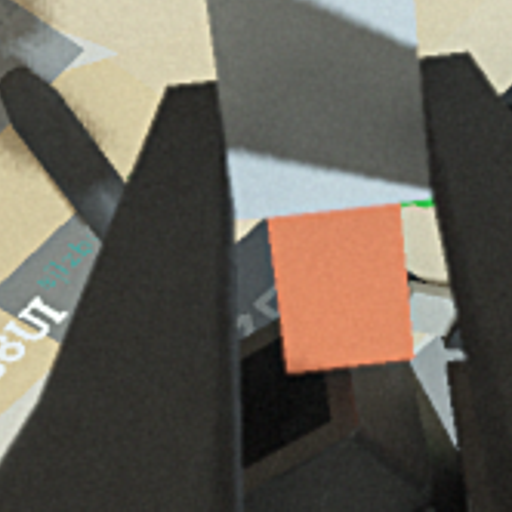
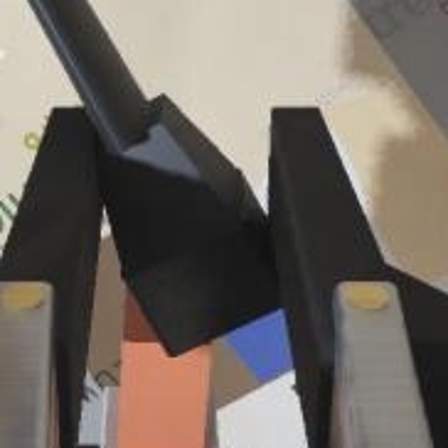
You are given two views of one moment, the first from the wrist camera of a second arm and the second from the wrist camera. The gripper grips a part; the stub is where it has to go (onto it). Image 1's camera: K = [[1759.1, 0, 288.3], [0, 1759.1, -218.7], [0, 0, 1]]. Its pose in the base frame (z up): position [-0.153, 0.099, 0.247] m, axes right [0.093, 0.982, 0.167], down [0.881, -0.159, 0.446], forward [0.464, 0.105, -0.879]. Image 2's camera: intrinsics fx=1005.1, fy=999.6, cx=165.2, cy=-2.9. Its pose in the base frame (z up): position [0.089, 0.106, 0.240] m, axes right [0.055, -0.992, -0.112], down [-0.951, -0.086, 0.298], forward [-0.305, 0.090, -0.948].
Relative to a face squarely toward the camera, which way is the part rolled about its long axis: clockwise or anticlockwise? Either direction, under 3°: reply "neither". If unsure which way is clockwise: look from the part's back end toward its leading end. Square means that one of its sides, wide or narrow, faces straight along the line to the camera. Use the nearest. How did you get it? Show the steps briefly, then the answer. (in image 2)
Across its leading end, its midline runs from [169, 324] to [287, 270]
Square to the camera, that would run from [171, 332] to [284, 263]
So it's rolled about 13° clockwise
Answer: Clockwise
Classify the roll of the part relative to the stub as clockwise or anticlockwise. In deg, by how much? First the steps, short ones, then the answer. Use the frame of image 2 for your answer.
Across its leading end, its midline runs from [169, 324] to [287, 270]
Matched to the stub, that would run from [169, 324] to [287, 270]
So it's rolled about 0°
Answer: 0°
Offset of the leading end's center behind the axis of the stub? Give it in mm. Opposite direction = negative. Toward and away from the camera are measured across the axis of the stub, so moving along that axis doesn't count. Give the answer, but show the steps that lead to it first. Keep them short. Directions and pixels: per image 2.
Image 2: leading end at [228, 297], stub at [167, 315]
Image 1: leading end at [271, 396], stub at [346, 320]
Let g be the gap along the axis, d the offset away from image 2's camera, and s the offset to the right in image 2
s ≈ 9.4 mm
In image 2 it looks 3.2 mm out along the axis: 0.79 g + 0.61 d - 0.02 s = 3.2
In image 1 it looks 7.1 mm out along the axis: 0.74 g - 0.67 d + 0.05 s = 7.1
Solving: g = 6.4 mm, d = -2.8 mm
Answer: -2.8
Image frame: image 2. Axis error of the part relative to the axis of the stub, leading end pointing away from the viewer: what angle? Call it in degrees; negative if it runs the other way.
-6
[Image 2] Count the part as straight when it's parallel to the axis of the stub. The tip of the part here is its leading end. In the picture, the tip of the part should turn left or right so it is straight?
left
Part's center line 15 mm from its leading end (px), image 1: [349, 459]
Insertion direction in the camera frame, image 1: [-0.10, -0.90, -0.42]
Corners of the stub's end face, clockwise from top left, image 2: [125, 286], [208, 290], [211, 345], [122, 341]
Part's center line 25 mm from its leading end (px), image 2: [151, 164]
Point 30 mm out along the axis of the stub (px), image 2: [177, 150]
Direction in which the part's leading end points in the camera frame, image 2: [0.47, 0.86, 0.18]
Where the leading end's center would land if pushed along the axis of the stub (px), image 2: [225, 331]
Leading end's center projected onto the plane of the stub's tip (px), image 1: [265, 352]
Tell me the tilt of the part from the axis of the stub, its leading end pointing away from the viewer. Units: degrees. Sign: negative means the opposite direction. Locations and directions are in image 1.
-8
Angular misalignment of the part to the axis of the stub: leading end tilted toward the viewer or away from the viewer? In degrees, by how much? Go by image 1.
8° toward
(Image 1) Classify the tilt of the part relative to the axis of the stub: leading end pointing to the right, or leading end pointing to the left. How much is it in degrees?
31° left
